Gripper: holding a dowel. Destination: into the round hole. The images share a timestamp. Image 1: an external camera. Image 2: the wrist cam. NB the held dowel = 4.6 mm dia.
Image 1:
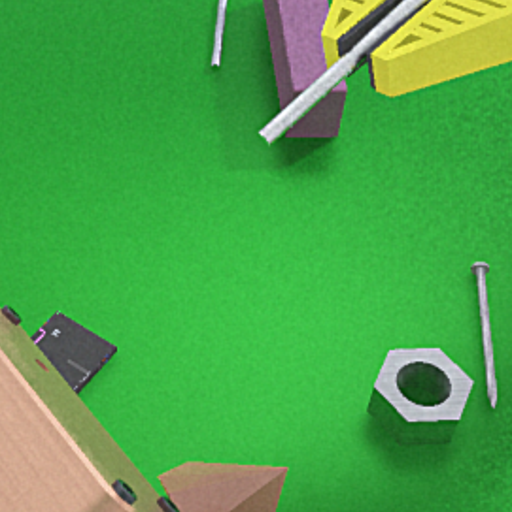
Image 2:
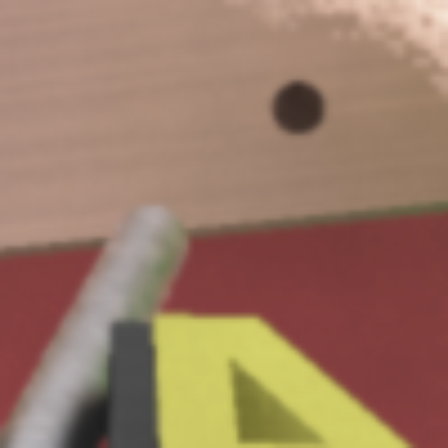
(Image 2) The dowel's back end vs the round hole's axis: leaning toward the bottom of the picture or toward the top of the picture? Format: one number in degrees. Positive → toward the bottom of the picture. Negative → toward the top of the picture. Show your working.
Tip at [151, 241]
30 mm back along its center line: [69, 403]
If it were straight, that would be at [59, 337]
The difference has a component of 66.8 px toward the bottom of the picture
At about 19.46 px/mm, that's 66.8 / 19.46 = 3.4 mm
Its back end leans asin(3.4 / 30) = 7° that way, so its tip points toward the top of the picture
Answer: 7
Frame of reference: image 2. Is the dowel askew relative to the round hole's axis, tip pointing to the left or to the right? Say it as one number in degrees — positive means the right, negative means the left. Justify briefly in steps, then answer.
Tip at [151, 241]
30 mm back along its center line: [69, 403]
If it were straight, that would be at [59, 337]
The difference has a component of 9.8 px to the right
At about 19.61 px/mm, that's 9.8 / 19.61 = 0.5 mm
Its back end leans asin(0.5 / 30) = 1° that way, so its tip points to the left
Answer: -1
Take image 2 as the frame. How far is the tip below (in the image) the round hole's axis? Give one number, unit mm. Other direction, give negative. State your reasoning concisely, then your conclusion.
Tip at [151, 241], round hole at [298, 108]
Gap along the axis ≈ 84.4 mm
Pushed straight in, it lands at [287, 99]
Its miss has a component of 8.7 px toward the top of the picture
Scale that way ≈ 10.6 px/mm
Offset = 8.7 / 10.6 = 0.8 mm
Answer: -0.8
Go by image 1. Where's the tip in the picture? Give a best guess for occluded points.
[264, 139]
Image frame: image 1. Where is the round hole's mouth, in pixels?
[41, 365]
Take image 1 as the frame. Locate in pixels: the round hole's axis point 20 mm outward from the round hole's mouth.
[93, 312]
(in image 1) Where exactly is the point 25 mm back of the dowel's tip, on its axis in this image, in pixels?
[335, 74]
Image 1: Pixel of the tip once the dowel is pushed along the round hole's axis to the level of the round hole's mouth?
[42, 366]
